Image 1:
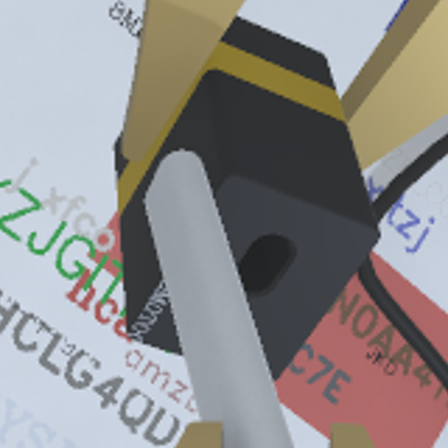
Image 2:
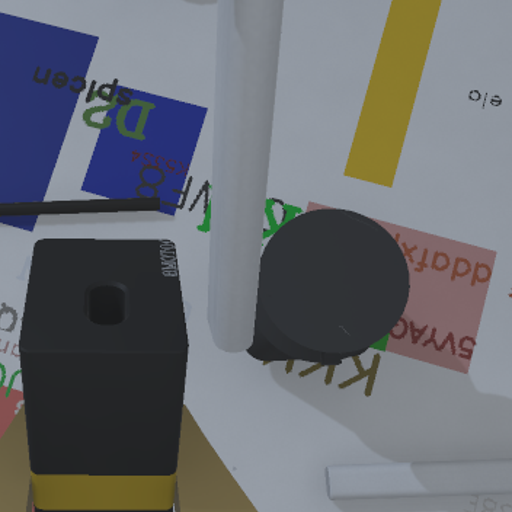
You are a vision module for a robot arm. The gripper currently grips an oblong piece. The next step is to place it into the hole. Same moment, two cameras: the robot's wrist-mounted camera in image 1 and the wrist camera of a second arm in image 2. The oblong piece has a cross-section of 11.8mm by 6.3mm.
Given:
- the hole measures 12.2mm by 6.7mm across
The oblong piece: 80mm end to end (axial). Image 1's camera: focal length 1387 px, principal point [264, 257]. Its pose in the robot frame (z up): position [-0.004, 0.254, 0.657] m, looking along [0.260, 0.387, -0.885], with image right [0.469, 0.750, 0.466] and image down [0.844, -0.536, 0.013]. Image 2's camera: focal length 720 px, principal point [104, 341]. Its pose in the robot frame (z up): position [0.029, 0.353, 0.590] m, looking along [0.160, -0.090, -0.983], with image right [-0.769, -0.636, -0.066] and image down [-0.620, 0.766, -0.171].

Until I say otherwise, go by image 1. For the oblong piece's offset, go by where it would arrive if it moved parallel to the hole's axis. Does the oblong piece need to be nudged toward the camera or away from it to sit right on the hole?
Away from it
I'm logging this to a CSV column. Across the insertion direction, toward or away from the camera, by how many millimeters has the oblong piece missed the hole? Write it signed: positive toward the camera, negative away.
19
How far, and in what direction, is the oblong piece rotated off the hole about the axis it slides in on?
4 degrees counterclockwise
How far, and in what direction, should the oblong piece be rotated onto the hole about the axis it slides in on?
4 degrees clockwise
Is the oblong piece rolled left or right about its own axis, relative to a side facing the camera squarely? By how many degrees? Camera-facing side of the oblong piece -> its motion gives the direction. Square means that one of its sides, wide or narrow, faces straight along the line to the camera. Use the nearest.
Right, 36°
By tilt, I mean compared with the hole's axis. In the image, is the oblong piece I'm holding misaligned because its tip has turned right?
No
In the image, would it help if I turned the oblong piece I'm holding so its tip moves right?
Yes
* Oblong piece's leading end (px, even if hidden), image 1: [172, 181]
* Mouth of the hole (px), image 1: [262, 266]
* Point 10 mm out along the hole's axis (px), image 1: [270, 308]
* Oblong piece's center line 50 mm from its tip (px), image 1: [241, 420]
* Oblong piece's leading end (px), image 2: [229, 330]
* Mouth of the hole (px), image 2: [106, 301]
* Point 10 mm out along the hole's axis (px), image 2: [107, 253]
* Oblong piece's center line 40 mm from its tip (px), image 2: [243, 95]
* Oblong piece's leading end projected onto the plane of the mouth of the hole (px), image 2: [228, 334]
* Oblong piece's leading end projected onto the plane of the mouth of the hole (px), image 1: [172, 178]
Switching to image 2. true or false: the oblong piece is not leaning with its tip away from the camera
false
